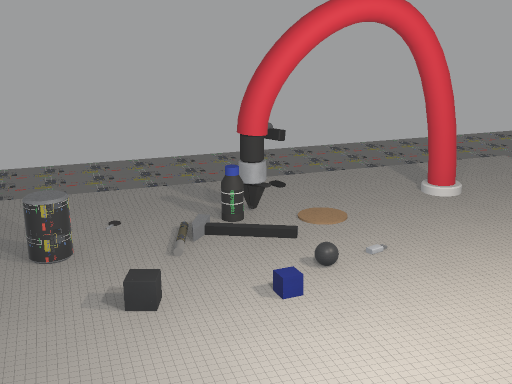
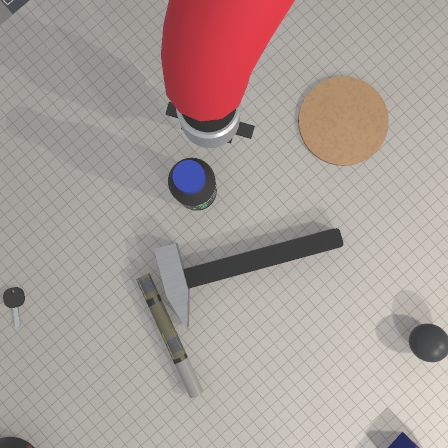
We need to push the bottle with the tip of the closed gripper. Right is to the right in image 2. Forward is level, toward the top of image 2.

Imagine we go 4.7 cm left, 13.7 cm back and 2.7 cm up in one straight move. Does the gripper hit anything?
Yes
